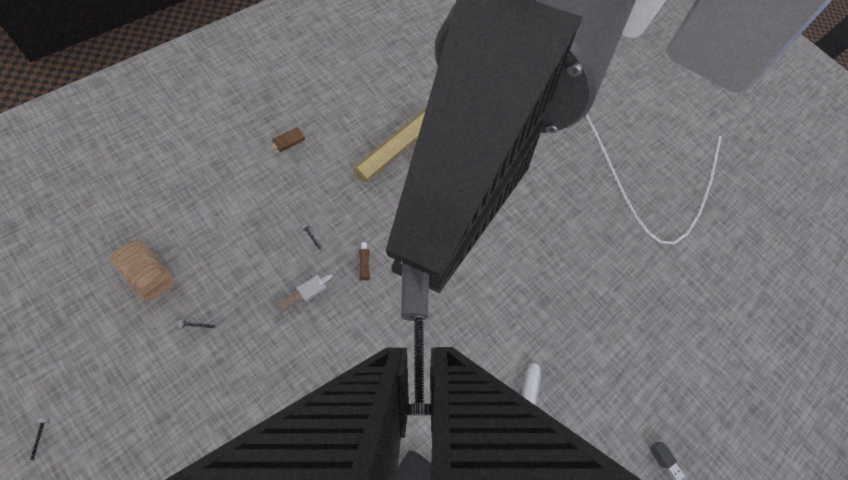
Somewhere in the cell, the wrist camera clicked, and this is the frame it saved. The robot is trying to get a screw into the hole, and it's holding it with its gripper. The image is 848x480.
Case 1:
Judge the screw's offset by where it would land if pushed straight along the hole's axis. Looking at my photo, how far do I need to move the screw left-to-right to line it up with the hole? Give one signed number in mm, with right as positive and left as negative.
-1 mm
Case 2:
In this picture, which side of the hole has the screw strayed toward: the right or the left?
It has strayed toward the right.
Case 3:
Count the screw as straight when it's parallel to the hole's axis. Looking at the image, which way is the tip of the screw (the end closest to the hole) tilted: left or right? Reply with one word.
left
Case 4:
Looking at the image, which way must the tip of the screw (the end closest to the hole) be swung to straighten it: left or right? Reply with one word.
right
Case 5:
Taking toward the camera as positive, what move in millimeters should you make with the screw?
-7 mm
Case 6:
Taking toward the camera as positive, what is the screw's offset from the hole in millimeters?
7 mm
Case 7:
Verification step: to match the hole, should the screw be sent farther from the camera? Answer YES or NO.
YES
